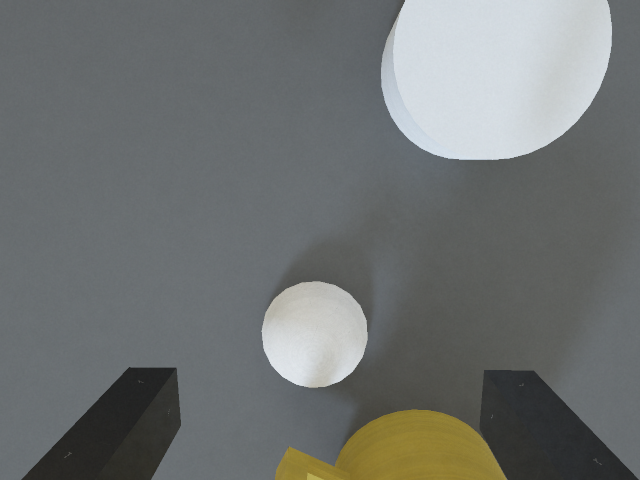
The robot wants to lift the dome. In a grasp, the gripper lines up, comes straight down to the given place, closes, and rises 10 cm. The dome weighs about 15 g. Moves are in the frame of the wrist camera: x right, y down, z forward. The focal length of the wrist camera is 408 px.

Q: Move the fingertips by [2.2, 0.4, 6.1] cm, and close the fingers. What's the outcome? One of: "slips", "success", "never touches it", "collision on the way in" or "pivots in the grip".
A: collision on the way in
